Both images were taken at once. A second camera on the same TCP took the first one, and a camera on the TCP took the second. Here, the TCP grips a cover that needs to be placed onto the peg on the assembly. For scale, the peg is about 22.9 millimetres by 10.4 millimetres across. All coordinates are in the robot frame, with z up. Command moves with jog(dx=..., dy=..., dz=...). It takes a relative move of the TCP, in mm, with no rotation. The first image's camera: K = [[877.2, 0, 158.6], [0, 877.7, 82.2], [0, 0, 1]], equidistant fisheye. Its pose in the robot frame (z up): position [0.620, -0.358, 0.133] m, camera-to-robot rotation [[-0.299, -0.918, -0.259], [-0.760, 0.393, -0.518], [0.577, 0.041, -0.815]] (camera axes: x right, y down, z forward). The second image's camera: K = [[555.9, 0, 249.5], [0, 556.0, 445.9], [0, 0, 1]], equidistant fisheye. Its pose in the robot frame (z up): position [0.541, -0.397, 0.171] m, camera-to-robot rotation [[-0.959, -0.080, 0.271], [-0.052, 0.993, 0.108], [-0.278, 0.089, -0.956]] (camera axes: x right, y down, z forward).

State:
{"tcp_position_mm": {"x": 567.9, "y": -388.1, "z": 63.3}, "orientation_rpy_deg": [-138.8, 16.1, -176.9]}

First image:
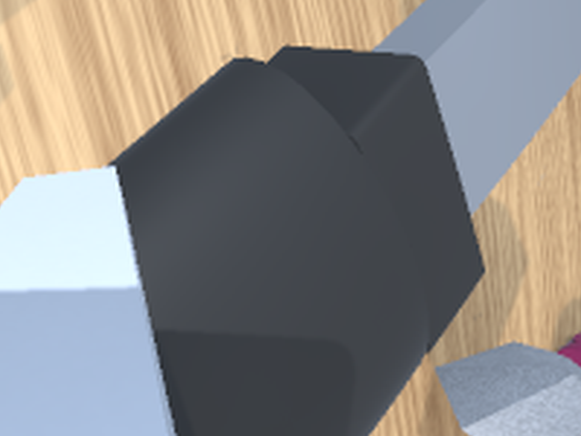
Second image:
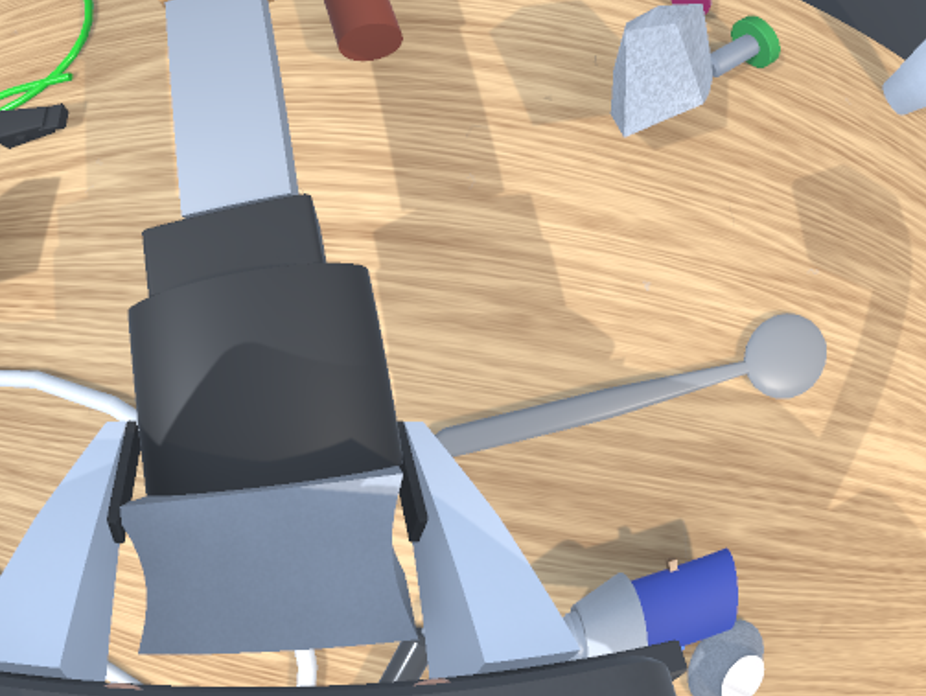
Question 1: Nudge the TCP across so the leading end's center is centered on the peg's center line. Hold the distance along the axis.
jog(dx=-1.6, dy=-0.3, dz=-0.9)
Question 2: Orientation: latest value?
[-138.8, 16.1, -176.9]
